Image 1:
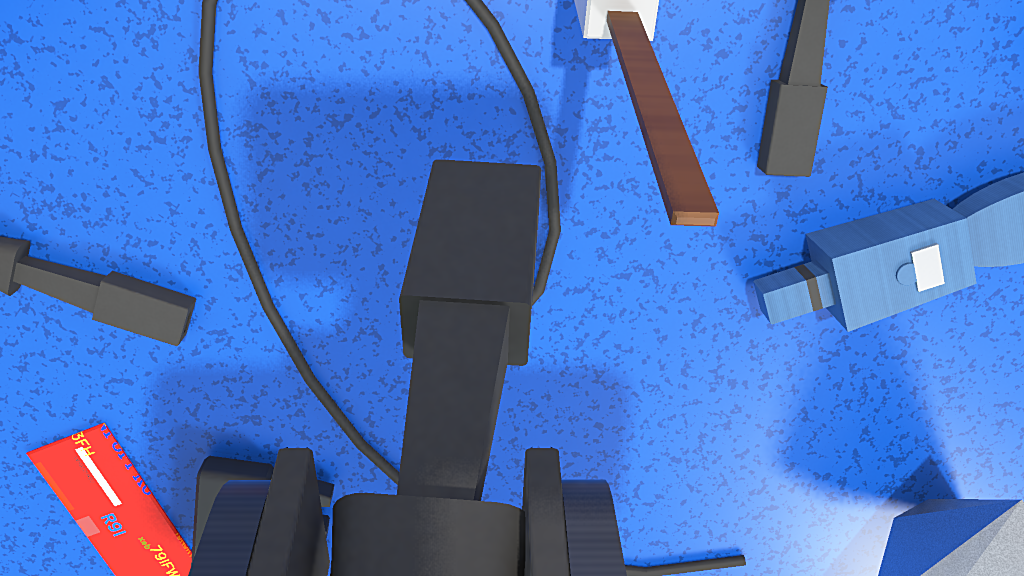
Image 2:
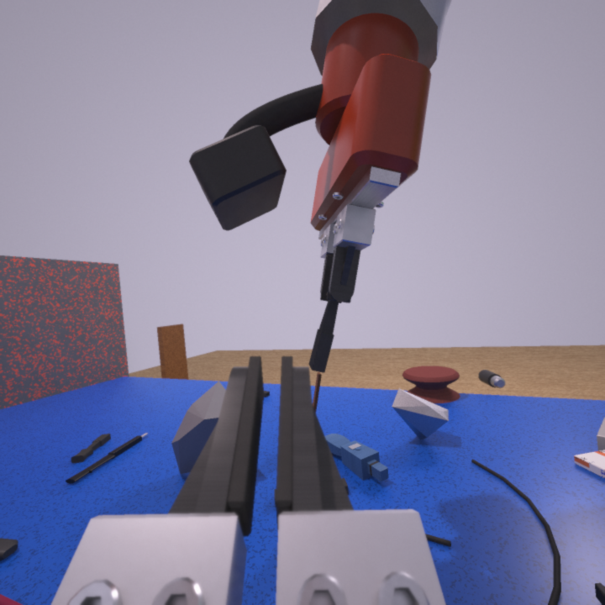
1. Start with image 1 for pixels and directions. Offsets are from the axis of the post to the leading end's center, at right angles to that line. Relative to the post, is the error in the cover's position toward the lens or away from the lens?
Toward the lens
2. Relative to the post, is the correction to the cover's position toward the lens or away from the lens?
Away from the lens
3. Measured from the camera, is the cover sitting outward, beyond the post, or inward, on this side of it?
Inward
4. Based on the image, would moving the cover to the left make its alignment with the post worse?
Yes
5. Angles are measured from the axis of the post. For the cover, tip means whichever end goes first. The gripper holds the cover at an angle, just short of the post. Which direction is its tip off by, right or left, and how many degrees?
Right, 6 degrees
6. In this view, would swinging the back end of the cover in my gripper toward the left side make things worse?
Yes
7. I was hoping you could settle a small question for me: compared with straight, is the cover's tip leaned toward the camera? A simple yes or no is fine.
Yes
